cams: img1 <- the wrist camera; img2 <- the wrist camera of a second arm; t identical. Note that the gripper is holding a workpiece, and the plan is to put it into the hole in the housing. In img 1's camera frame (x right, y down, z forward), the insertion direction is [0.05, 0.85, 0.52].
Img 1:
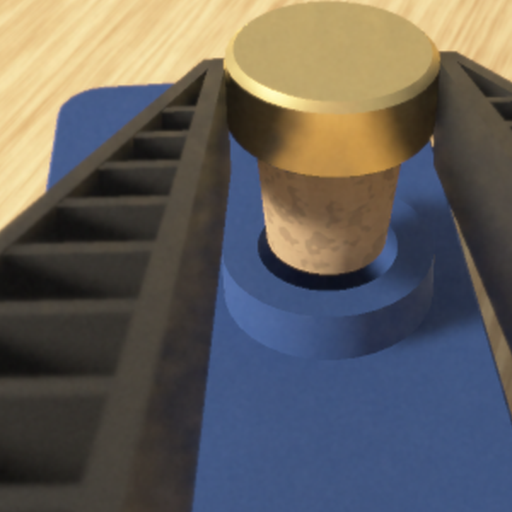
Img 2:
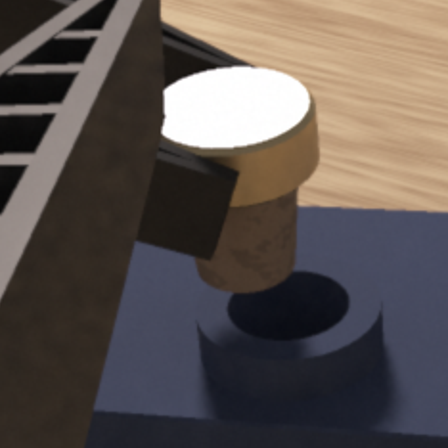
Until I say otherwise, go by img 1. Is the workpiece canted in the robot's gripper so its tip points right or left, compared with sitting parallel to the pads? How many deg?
left, 2°
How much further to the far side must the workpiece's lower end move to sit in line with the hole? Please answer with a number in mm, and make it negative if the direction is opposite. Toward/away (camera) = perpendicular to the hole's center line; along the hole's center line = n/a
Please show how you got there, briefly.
Img 1: tip at (326, 235), hole at (327, 244)
Img 2: tip at (246, 263), hole at (288, 304)
Let g be the gap along the axis, d the offset away from img 1's camera, and s the offset to the right in img 1
s ≈ -0.1 mm
In img 1 it looks 1.2 mm out along the axis: 0.78 g + 0.63 d = 1.2
In img 2 it looks -6.2 mm across the axis (right is positive): 0.95 d - 0.32 s = -6.2
Solving: g = 6.8 mm, d = -6.6 mm
=> 6.6
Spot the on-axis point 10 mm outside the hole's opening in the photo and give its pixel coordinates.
(326, 187)
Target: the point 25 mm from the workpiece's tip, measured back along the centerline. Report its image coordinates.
(331, 76)
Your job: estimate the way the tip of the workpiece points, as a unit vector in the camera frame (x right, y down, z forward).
[0.01, 0.85, 0.52]
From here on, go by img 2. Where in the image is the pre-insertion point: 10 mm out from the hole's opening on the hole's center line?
(283, 251)
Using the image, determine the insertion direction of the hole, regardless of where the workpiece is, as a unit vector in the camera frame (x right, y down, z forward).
[0.08, 0.92, 0.39]
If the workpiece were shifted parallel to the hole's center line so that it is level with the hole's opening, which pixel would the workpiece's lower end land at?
(249, 299)
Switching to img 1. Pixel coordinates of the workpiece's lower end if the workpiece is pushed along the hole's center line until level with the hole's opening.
(327, 274)
